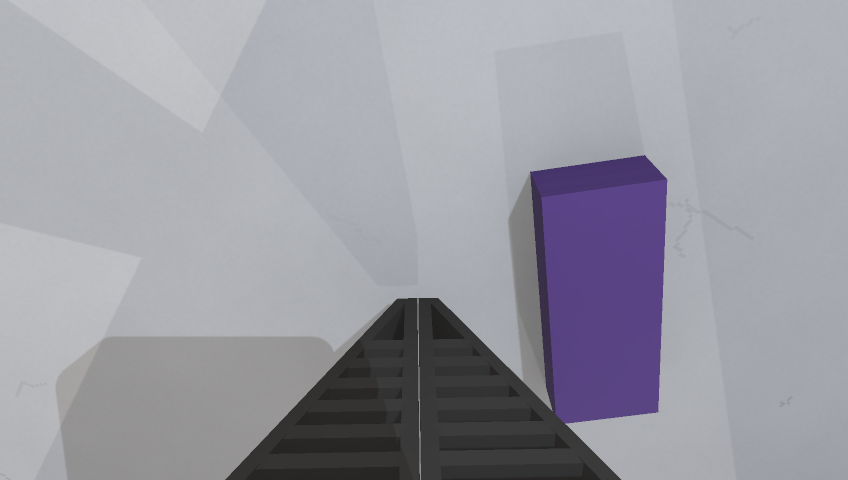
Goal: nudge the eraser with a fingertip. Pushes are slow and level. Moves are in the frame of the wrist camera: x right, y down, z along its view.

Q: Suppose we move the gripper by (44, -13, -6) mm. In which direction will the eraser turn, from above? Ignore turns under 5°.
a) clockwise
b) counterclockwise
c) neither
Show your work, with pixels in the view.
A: The push goes from (418, 321) to (637, 262).
In the view, it goes mostly right.
The center of mass is at (597, 298).
The push's line passes above the center of mass.
Pushing right, above the center of mass, turns it clockwise.
Answer: a
